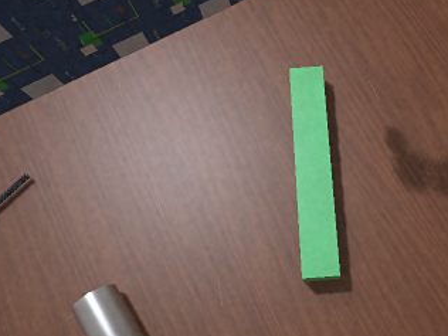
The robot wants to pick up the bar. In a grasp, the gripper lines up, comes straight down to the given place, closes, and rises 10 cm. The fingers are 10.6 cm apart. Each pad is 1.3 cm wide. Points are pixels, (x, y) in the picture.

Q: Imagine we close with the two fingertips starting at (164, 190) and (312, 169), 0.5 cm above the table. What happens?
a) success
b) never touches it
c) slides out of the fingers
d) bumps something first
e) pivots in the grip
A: d
